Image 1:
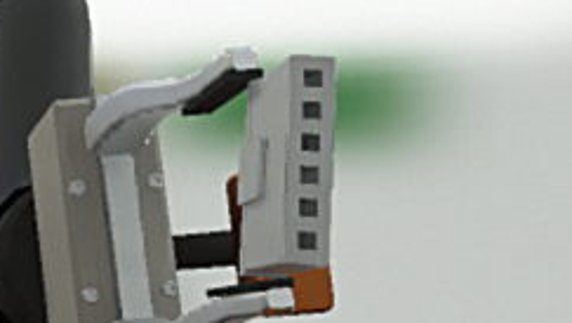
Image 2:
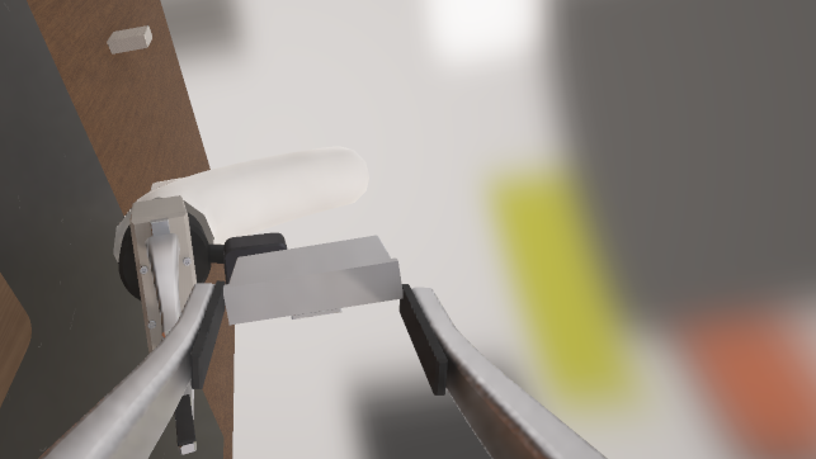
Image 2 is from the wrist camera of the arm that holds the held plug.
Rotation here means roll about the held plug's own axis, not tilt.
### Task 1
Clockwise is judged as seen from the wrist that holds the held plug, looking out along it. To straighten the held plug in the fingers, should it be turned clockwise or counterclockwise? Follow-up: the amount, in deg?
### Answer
clockwise, 10°
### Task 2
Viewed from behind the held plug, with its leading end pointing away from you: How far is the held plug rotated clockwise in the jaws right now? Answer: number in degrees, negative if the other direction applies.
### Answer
-10
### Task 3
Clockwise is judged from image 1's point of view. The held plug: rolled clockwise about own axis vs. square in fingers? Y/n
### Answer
yes
